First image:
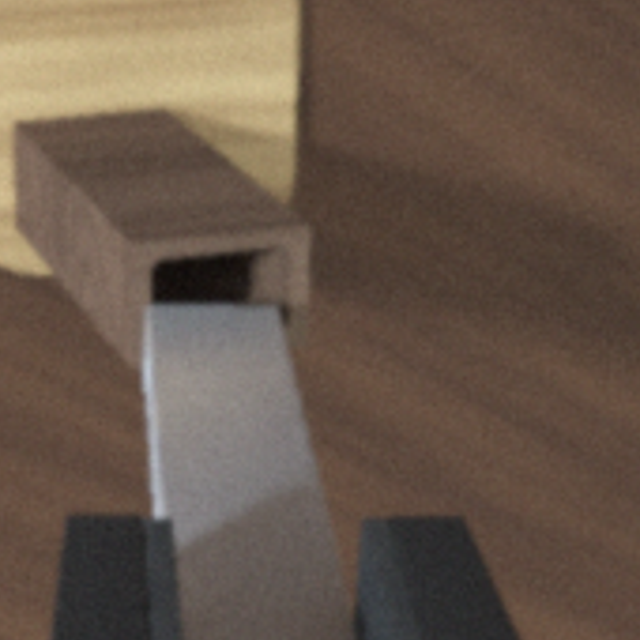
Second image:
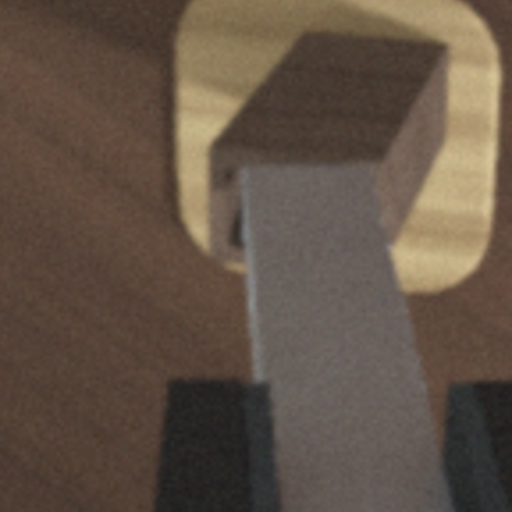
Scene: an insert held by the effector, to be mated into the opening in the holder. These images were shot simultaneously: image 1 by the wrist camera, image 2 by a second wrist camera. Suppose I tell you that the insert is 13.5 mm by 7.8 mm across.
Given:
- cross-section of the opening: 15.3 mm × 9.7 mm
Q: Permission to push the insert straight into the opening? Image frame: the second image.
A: No. Swing the insert's back end 17 degrees left, pivoting on its tip. Shift the insert 2.1 mm left and 3.3 mm down in the image. Then guide it straight in.
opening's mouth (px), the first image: (221, 296)
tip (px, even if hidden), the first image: (210, 338)
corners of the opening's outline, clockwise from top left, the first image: (150, 260), (291, 245), (289, 331), (150, 348)
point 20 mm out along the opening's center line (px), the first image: (294, 369)
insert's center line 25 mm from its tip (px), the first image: (227, 442)
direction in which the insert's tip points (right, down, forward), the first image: [0.00, -0.50, 0.87]
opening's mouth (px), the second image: (292, 213)
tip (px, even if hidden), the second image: (306, 196)
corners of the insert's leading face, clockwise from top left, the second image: (248, 166), (365, 167), (362, 225), (247, 224)
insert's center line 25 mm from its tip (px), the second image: (321, 292)
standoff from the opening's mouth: 2.8 mm
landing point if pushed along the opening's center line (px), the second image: (312, 186)
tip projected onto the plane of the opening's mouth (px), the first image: (201, 328)
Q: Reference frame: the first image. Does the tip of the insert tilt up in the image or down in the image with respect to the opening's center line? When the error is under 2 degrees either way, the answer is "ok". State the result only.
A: ok
